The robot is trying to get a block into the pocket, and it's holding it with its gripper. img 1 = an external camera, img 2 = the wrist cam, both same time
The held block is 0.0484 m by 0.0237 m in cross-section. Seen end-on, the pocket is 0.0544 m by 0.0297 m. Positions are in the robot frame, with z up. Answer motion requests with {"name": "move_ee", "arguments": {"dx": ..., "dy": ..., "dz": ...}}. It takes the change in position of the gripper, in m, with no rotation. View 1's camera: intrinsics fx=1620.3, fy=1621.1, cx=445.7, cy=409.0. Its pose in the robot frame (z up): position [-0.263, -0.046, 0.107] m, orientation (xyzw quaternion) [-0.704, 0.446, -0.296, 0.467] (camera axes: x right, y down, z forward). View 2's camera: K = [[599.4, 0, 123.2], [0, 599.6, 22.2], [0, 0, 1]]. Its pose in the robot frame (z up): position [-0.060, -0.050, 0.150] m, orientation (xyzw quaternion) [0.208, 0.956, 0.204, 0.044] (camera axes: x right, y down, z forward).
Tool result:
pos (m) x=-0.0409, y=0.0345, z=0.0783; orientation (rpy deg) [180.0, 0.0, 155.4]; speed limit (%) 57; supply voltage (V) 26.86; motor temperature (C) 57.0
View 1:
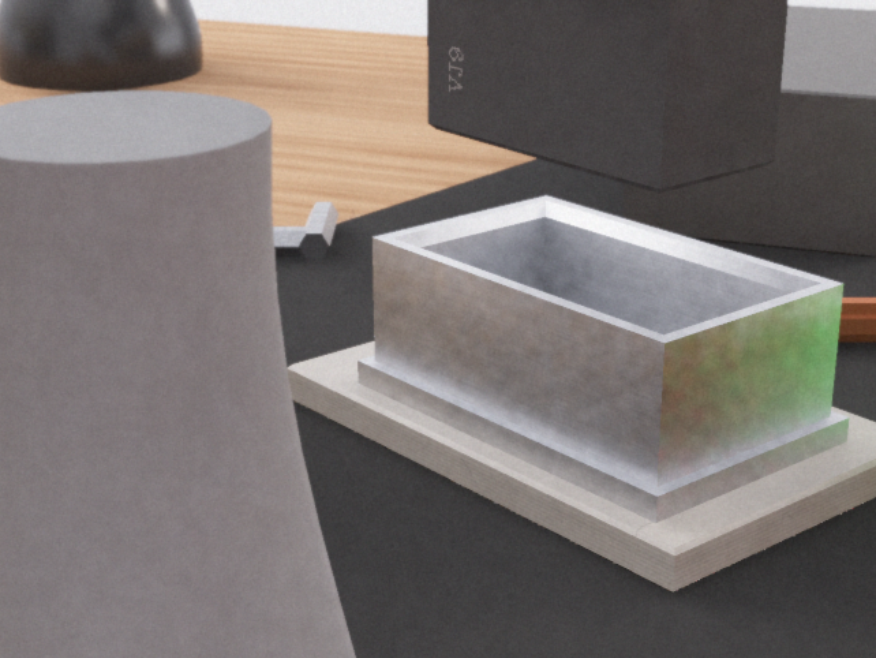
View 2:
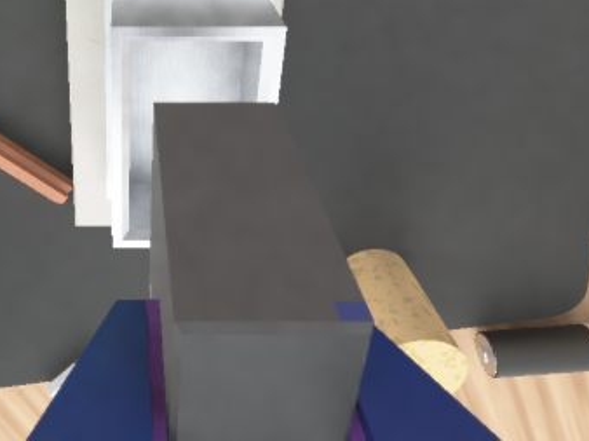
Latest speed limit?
57%
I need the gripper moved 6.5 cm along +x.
{"name": "move_ee", "arguments": {"dx": 0.0650, "dy": 0.0000, "dz": 0.0000}}
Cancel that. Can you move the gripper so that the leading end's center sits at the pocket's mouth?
{"name": "move_ee", "arguments": {"dx": 0.0011, "dy": -0.0009, "dz": -0.0175}}
